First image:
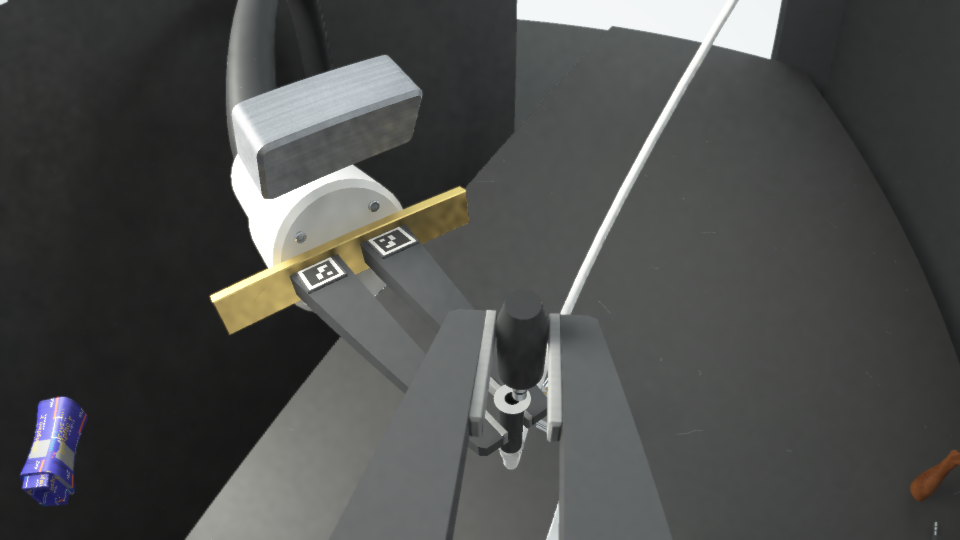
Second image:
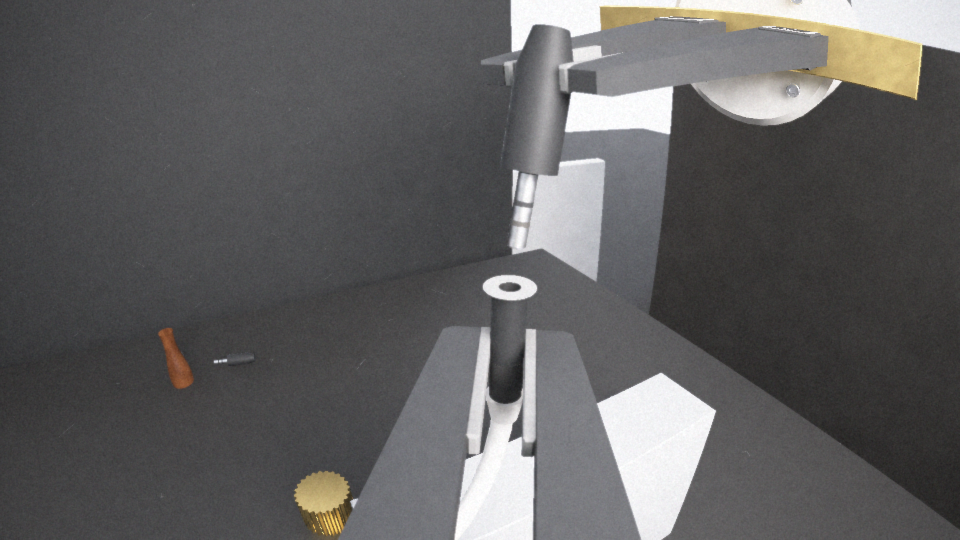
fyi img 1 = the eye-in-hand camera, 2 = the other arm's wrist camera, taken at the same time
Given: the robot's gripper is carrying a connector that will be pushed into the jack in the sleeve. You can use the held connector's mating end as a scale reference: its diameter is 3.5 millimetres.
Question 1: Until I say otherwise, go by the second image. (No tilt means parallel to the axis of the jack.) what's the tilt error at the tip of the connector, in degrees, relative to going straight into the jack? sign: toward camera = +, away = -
+8°

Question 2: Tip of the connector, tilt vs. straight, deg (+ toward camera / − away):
8°

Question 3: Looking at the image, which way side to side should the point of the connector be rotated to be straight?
Right

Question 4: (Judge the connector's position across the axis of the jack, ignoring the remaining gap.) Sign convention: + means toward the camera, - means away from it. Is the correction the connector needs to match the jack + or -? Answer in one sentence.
The correction is +.

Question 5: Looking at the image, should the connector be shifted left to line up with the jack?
Yes

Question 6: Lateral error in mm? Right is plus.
1 mm

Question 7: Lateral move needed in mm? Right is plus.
-1 mm
